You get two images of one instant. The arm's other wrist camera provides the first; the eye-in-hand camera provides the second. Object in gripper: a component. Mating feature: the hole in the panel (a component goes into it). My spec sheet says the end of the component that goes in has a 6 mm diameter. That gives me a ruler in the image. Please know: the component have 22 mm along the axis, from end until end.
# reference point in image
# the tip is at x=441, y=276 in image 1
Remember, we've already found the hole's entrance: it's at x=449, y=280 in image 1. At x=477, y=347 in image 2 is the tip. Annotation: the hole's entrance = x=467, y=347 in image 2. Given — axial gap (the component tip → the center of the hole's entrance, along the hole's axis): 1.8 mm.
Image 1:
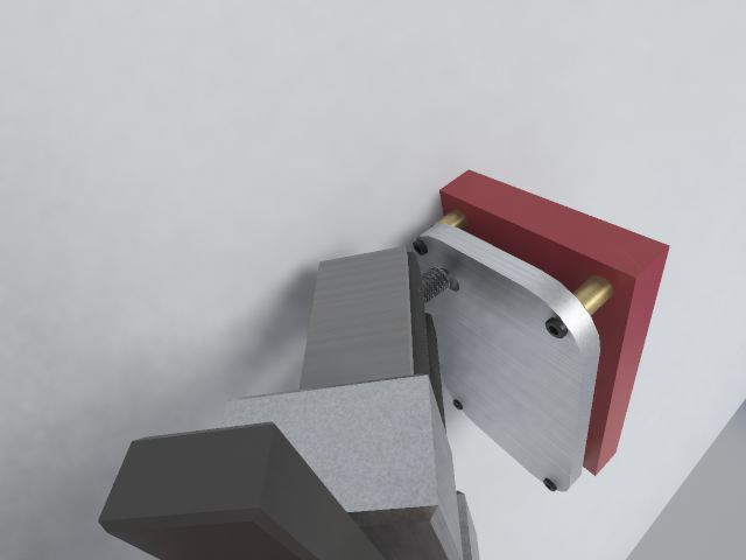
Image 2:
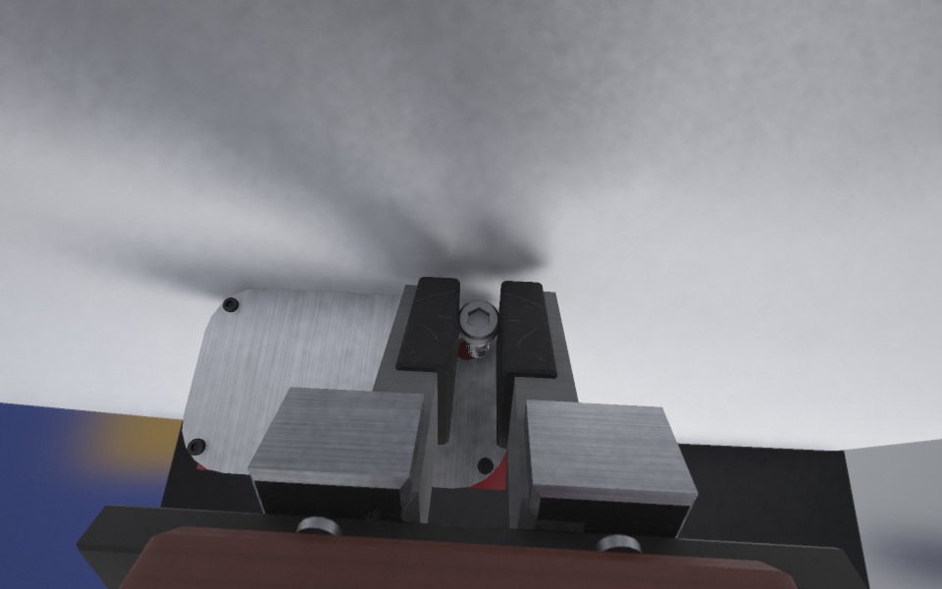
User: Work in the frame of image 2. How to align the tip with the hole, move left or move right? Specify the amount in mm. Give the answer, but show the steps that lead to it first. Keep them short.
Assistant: Tip at x=477, y=347, hole at x=467, y=347
Gap along the axis ≈ 1.8 mm
Pushed straight in, it lands at x=477, y=349
Its miss has a component of 10.4 px right
Scale that way ≈ 3.8 px/mm
Offset = 10.4 / 3.8 = 2.7 mm
Final answer: Left, 2.7 mm
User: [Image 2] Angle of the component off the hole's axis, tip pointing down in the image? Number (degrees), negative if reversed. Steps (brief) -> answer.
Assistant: Tip at x=477, y=347
20 mm back along its center line: x=478, y=321
If it were straight, that would be at x=478, y=327
The difference has a component of 5.9 px up in the image
At about 4.42 px/mm, that's 5.9 / 4.42 = 1.3 mm
Its back end leans asin(1.3 / 20) = 4° that way, so its tip points down in the image
Final answer: 4
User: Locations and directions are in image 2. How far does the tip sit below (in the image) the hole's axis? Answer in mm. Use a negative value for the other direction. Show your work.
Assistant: Tip at x=477, y=347, hole at x=467, y=347
Gap along the axis ≈ 1.8 mm
Pushed straight in, it lands at x=477, y=349
Its miss has a component of 1.1 px down in the image
Scale that way ≈ 3.74 px/mm
Offset = 1.1 / 3.74 = 0.3 mm
Final answer: 0.3
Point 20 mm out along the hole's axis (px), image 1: x=382, y=332
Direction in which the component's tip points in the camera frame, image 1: [0.80, -0.54, 0.26]
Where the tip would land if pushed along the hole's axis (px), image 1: x=447, y=271
